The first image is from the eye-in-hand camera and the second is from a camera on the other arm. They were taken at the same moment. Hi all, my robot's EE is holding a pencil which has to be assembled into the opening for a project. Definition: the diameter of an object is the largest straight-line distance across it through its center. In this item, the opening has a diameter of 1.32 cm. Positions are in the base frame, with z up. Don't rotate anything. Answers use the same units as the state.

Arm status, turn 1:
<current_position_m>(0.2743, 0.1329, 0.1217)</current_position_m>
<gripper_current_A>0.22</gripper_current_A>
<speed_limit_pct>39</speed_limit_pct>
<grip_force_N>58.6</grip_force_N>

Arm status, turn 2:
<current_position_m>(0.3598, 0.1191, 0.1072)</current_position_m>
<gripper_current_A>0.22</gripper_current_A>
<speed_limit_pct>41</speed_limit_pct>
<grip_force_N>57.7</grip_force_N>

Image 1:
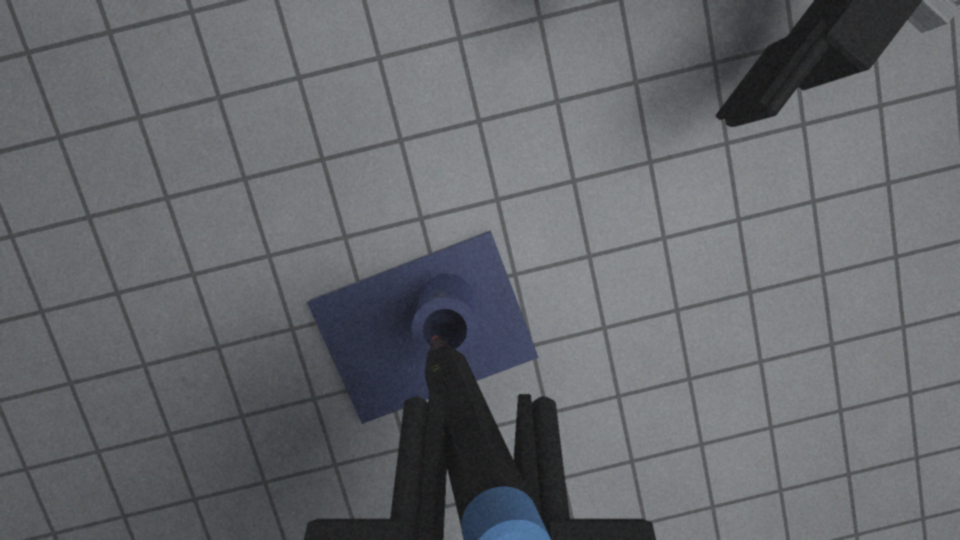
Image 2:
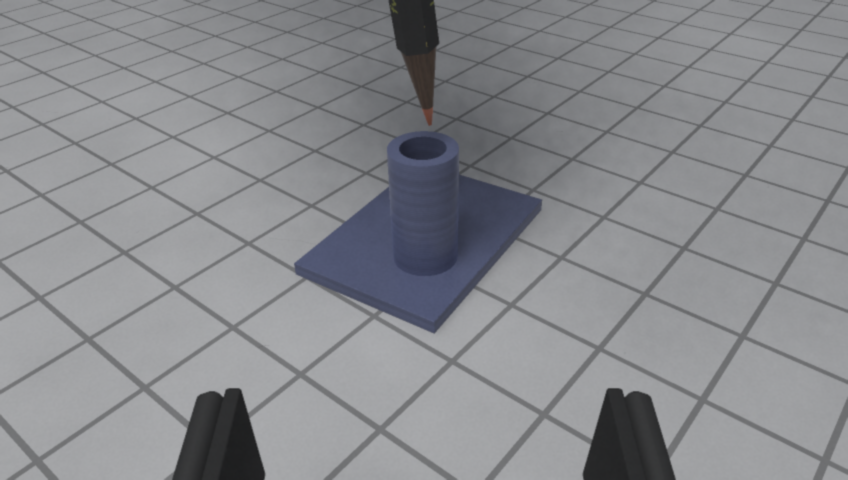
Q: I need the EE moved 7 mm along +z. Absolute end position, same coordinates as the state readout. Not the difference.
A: (0.3598, 0.1191, 0.1142)
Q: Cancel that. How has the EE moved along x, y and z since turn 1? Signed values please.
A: (0.0855, -0.0138, -0.0145)
